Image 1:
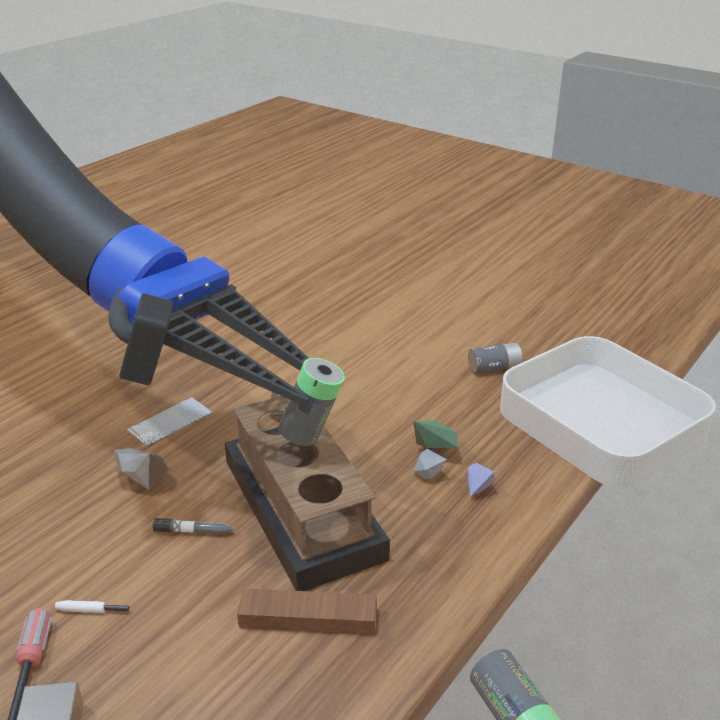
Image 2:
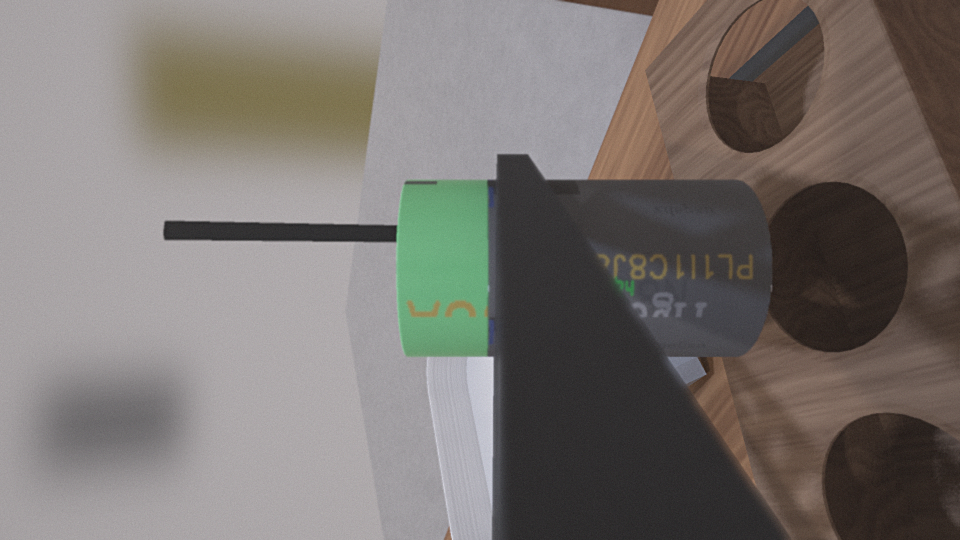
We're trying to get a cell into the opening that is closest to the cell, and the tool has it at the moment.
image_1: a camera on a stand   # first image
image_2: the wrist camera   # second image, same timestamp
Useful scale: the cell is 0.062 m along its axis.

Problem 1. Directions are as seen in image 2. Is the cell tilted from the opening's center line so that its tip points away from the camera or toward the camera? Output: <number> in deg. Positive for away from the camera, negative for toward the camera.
-21
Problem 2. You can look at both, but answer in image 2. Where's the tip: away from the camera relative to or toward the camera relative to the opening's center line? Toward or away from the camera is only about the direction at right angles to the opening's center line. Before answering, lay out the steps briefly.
Image 2: tip at (732, 268), opening at (820, 267)
Image 1: tip at (298, 432), opening at (297, 453)
Let g be the gap along the axis, d the offset away from image 2's camera, and s the offset downward in image 2
s ≈ 0.1 mm
In image 2 it looks 14.3 mm out along the axis: 0.65 g + 0.76 d = 14.3
In image 1 it looks 1.1 mm across the axis (right is positive): 1.0 d + 0.01 s = 1.1
Solving: g = 20.7 mm, d = 1.1 mm
Answer: away
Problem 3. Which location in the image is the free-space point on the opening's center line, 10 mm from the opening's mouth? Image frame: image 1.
(297, 443)
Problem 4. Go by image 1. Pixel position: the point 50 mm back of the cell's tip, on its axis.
(319, 382)
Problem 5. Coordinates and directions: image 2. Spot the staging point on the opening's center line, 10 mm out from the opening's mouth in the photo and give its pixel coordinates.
(781, 267)
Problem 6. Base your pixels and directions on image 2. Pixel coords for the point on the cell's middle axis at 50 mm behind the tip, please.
(465, 268)
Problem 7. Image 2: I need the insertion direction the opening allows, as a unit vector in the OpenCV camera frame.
[0.93, -0.01, 0.36]
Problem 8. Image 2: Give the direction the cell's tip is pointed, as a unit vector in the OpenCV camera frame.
[1.00, 0.00, 0.00]
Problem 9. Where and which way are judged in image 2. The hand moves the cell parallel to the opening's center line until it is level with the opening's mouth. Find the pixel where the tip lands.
(815, 267)
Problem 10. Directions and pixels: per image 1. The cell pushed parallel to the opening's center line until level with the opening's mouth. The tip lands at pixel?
(299, 452)
